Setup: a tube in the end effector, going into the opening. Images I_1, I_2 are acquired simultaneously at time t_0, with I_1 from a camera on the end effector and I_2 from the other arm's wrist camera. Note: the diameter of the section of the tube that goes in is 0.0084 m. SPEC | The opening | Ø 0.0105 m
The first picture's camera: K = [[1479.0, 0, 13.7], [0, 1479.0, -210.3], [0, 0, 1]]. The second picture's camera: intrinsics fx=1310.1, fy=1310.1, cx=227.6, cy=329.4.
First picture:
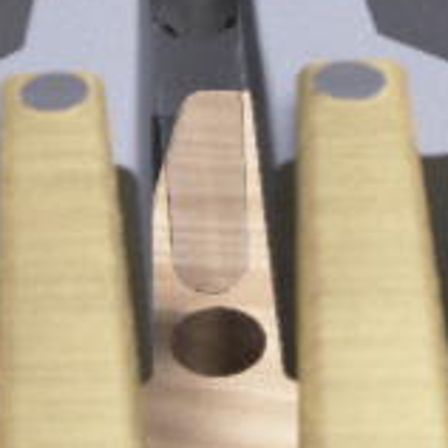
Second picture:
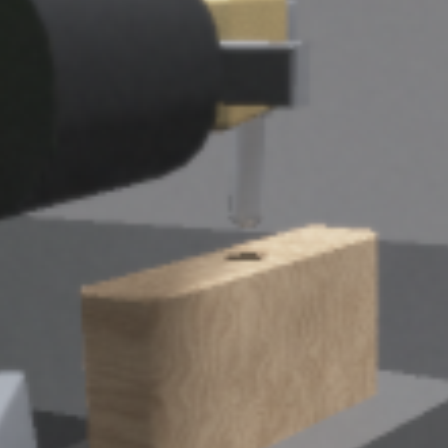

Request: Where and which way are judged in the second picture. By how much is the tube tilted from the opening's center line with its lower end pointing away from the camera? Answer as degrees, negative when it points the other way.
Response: 1
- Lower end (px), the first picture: (212, 284)
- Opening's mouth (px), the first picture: (218, 341)
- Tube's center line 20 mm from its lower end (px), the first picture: (202, 127)
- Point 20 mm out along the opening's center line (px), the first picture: (201, 190)
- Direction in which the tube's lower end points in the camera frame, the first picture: [0.10, 0.92, 0.38]
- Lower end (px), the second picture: (246, 227)
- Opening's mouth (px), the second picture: (245, 257)
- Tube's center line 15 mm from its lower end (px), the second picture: (246, 165)
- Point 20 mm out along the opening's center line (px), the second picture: (243, 175)
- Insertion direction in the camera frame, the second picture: [0.03, 0.97, 0.24]
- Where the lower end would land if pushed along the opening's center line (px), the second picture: (246, 256)
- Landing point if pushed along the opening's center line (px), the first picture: (217, 335)
